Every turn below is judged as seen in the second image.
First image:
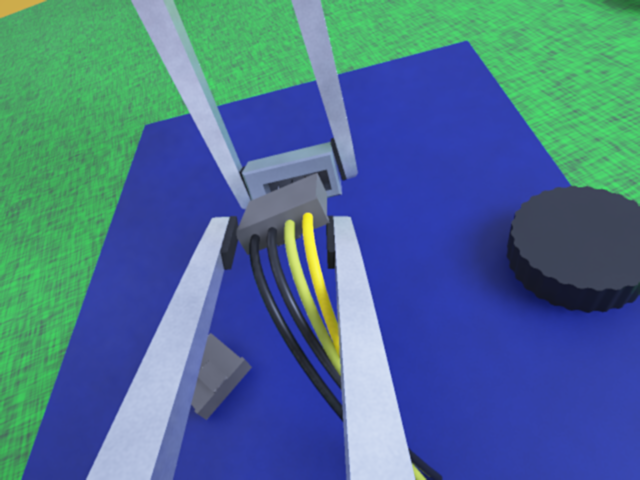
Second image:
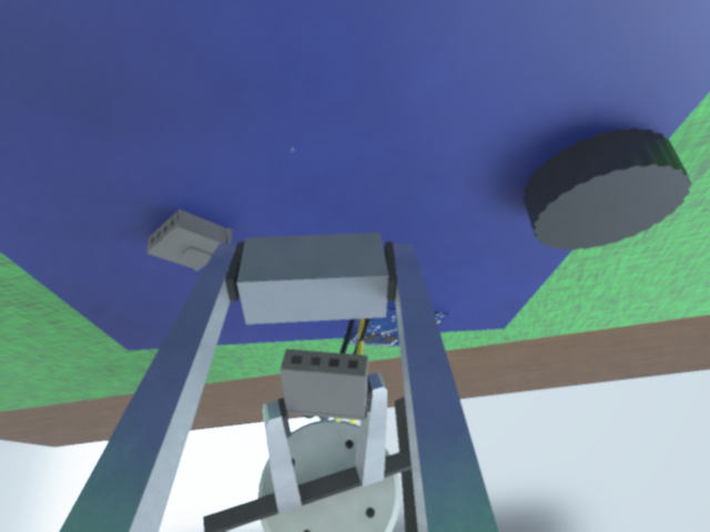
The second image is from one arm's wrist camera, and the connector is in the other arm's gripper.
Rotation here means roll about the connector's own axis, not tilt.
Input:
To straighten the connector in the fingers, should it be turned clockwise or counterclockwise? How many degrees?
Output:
24° counterclockwise
